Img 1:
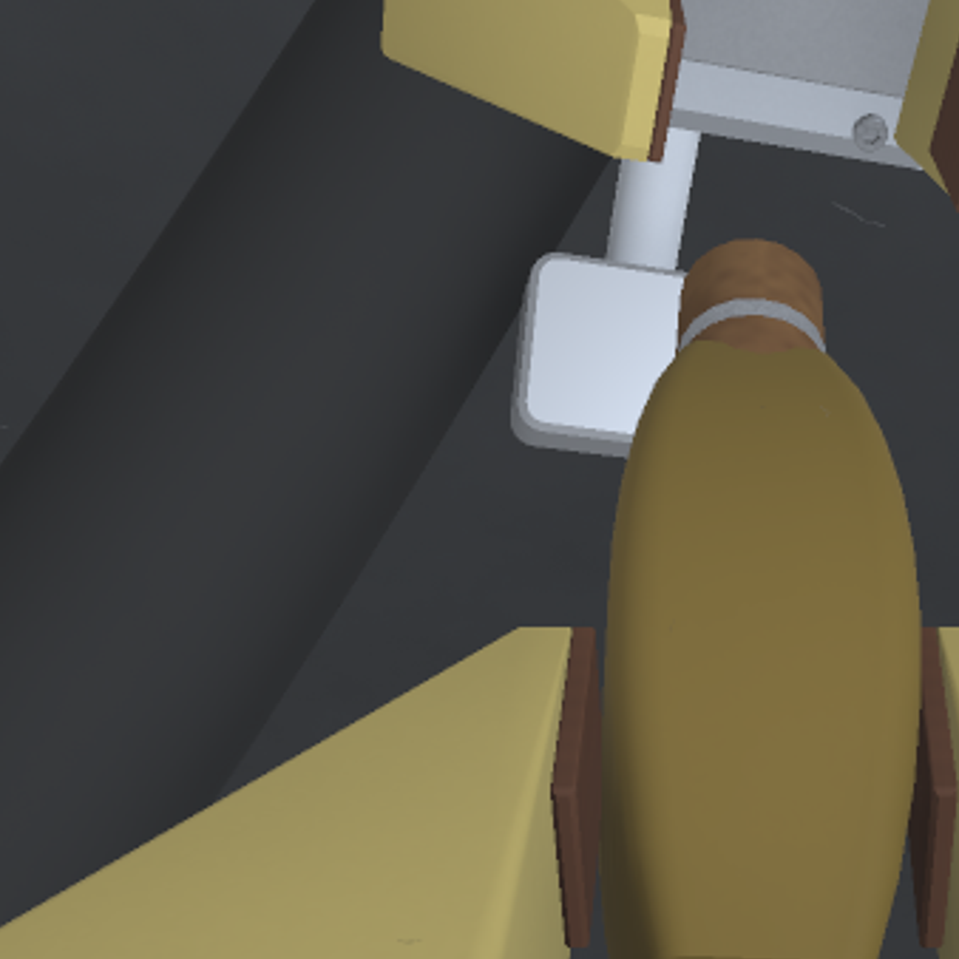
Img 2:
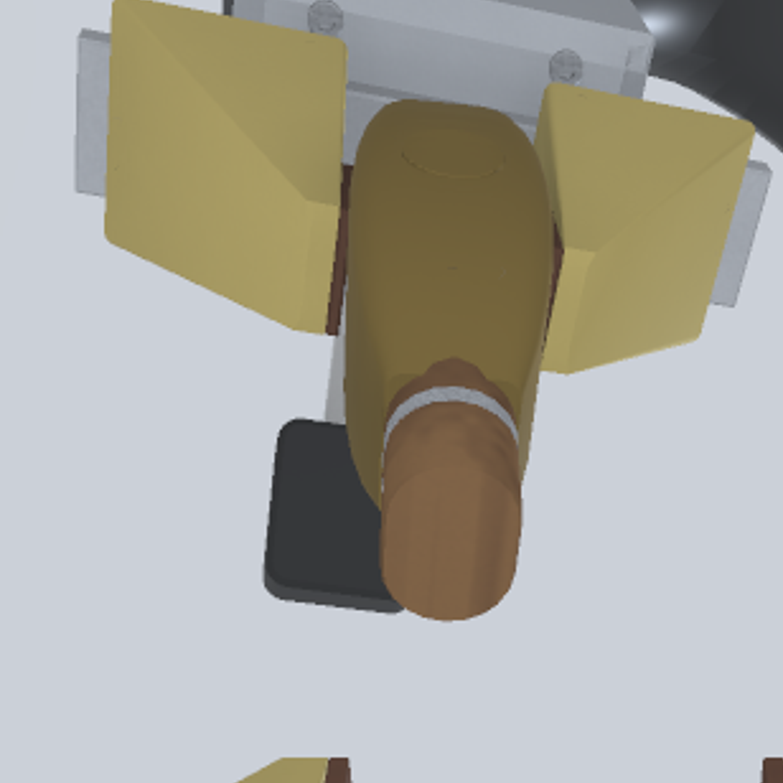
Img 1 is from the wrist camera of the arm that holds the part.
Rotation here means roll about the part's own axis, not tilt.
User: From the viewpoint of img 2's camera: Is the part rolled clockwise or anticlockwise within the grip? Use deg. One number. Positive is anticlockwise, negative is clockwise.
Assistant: 5
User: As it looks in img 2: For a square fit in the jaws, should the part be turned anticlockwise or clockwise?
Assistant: Clockwise
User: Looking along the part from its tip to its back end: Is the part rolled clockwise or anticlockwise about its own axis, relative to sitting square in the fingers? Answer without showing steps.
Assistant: Anticlockwise
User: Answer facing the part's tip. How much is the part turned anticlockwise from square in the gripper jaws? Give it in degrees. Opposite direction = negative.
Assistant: 5
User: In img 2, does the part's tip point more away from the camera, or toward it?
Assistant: Toward
